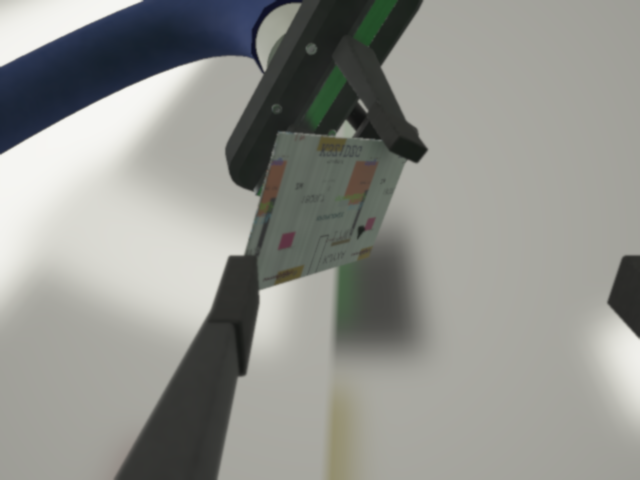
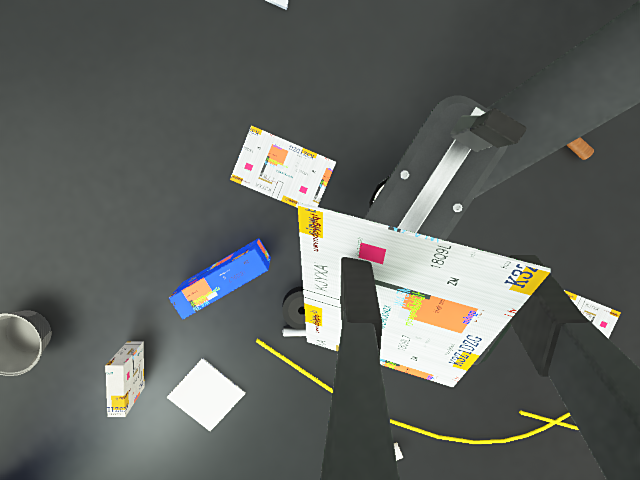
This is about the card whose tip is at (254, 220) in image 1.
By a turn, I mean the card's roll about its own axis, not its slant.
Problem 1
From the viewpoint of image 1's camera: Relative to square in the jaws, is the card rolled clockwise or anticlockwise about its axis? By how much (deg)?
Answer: anticlockwise, 18.0°

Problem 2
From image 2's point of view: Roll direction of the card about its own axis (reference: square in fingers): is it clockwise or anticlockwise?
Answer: clockwise

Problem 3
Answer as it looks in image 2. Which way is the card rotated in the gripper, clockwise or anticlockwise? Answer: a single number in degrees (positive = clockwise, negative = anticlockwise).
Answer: +18.0
